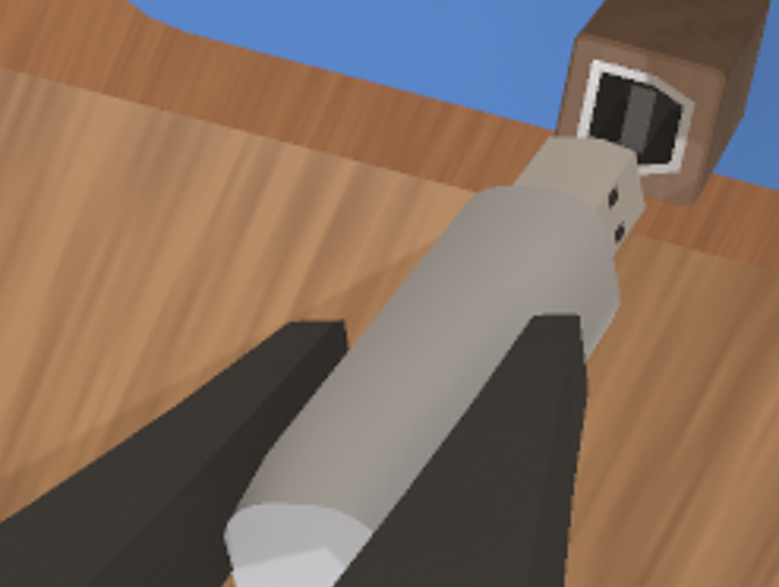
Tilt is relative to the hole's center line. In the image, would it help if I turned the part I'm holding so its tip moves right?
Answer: No
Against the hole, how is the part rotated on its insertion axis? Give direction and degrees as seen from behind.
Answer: Anticlockwise 18°
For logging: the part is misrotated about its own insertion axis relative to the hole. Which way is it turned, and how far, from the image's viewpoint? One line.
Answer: counterclockwise 18 degrees
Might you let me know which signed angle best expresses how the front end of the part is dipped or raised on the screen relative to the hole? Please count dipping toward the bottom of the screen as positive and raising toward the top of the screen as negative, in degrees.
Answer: -6°
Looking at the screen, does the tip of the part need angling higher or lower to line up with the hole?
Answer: Lower
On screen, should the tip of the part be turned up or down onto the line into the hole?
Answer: down
